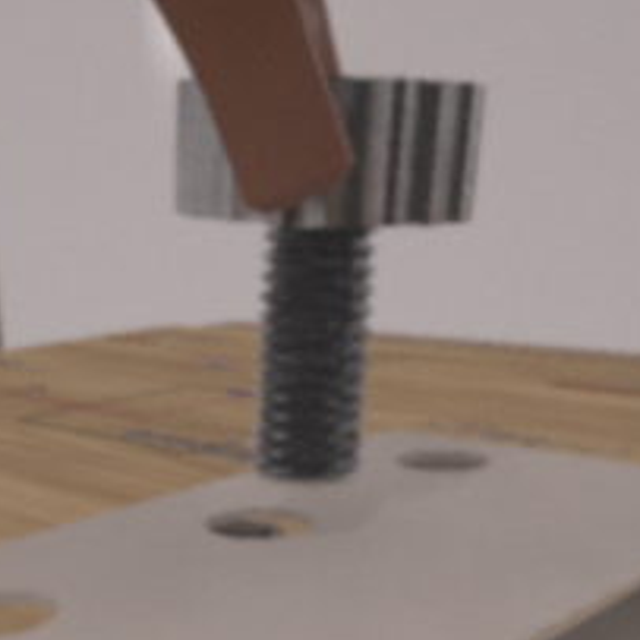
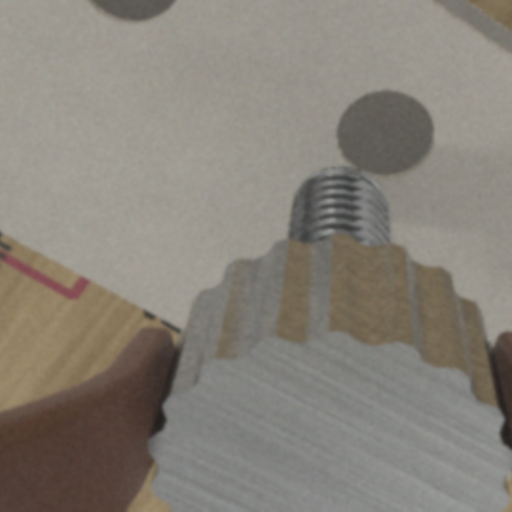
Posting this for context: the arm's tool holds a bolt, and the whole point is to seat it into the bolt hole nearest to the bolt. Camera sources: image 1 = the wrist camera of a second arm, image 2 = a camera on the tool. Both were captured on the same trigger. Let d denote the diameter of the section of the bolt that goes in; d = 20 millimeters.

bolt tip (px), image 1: [305, 472]
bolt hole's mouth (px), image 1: [258, 522]
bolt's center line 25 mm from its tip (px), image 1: [314, 328]
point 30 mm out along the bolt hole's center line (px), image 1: [255, 363]
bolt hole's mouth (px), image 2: [385, 136]
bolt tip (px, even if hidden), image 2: [340, 205]
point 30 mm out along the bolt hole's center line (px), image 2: [394, 207]
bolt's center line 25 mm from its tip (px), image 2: [337, 286]
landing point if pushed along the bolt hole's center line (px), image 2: [340, 177]
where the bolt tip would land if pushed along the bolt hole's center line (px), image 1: [305, 538]

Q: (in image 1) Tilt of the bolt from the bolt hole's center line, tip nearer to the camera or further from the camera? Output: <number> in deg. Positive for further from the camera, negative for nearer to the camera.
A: +1

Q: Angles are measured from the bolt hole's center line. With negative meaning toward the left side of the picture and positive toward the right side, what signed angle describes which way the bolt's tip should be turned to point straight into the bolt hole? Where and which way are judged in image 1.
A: +3°

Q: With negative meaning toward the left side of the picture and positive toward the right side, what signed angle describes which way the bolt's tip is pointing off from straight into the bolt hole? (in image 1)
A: -3°

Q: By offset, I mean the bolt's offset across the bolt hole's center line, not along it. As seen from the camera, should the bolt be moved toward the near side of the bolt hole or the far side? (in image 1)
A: far

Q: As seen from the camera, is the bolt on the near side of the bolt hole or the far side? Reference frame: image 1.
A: near
